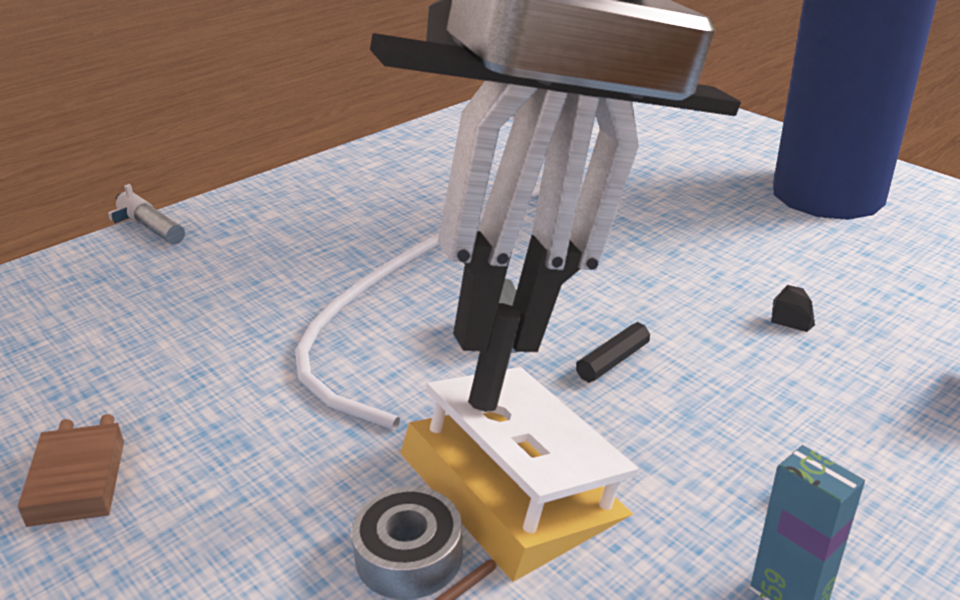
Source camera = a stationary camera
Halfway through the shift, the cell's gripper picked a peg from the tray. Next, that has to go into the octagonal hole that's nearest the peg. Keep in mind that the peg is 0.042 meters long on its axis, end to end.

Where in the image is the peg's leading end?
(482, 403)
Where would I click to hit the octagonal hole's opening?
(496, 412)
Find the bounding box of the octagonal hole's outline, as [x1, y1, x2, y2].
[480, 404, 511, 422]
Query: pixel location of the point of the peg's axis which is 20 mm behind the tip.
(493, 360)
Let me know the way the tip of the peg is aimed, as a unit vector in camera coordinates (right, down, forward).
[-0.21, 0.89, 0.41]
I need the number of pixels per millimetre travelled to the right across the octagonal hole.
2.5
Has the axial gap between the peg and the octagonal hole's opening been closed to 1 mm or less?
no
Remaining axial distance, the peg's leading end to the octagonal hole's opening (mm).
3 mm
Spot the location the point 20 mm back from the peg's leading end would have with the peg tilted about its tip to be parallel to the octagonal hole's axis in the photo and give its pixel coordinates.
(493, 360)
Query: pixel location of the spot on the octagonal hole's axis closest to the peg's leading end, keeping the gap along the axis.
(497, 407)
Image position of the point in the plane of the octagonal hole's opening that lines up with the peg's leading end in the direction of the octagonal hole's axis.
(481, 409)
